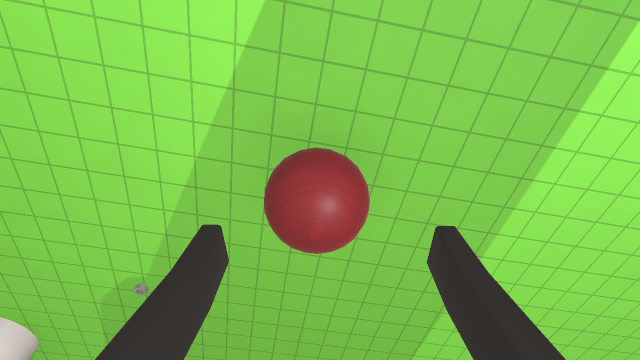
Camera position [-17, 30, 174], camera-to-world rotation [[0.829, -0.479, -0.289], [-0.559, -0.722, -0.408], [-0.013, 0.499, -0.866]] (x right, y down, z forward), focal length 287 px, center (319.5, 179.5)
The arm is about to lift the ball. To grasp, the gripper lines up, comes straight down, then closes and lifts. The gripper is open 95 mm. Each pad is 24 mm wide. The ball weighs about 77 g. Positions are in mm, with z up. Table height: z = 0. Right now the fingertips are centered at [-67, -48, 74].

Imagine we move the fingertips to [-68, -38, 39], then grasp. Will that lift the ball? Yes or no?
Yes

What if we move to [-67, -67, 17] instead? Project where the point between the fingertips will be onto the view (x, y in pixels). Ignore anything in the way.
[343, 203]

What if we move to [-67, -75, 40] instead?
[351, 233]
